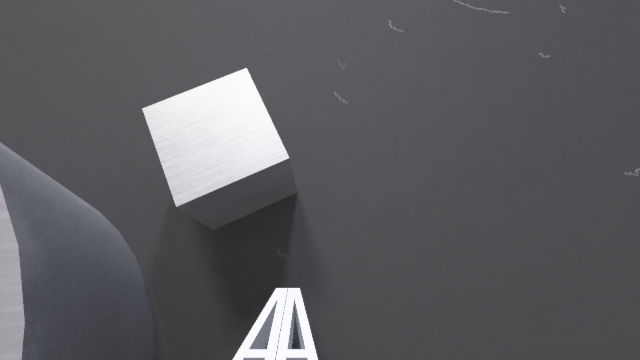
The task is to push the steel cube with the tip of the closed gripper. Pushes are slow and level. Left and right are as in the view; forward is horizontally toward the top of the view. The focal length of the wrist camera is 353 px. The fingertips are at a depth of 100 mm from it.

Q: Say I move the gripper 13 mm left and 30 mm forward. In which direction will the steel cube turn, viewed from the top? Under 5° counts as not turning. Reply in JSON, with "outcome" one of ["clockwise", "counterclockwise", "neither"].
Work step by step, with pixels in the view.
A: The push goes from (288, 294) to (249, 192).
In the view, it goes mostly up.
The center of mass is at (228, 155). Projected to the push's height, it's at (233, 162).
The push's line passes through the center of mass.
Pushing up, through the center of mass, slides it with almost no turn.
Answer: {"outcome": "neither"}
